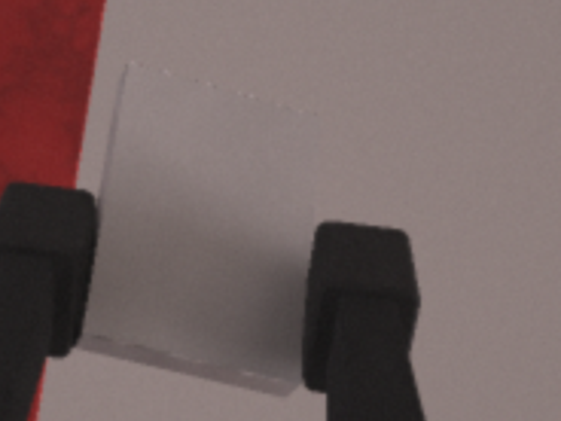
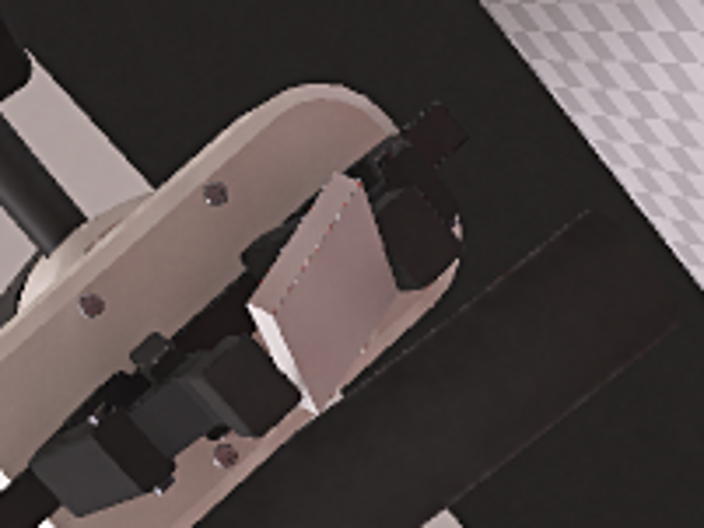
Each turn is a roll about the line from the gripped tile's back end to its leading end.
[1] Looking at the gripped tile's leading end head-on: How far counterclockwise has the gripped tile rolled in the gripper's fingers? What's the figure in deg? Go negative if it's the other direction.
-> 15.4

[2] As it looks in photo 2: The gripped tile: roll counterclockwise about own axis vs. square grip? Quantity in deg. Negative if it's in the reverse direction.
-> 15.4
